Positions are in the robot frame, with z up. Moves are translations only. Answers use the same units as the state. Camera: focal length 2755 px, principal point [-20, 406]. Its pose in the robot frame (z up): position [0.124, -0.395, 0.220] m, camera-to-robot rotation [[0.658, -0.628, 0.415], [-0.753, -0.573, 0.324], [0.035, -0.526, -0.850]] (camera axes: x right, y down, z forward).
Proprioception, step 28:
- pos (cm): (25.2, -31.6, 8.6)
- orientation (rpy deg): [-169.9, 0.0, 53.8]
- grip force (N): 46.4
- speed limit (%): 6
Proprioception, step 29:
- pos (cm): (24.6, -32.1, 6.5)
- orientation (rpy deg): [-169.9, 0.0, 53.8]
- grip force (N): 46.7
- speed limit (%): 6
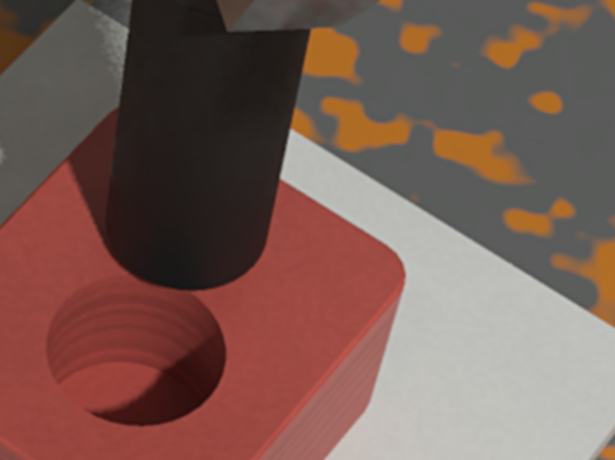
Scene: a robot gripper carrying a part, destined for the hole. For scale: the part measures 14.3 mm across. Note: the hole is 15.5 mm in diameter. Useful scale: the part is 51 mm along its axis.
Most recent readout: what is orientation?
[-169.9, 0.0, 53.8]

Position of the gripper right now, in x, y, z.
(24.6, -32.1, 6.5)

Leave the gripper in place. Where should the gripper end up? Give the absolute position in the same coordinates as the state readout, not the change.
(24.6, -32.1, 6.5)

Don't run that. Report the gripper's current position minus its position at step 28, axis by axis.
(-0.6, -0.5, -2.1)

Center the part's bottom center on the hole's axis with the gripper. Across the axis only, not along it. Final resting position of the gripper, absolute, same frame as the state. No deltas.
(23.4, -32.5, 6.5)
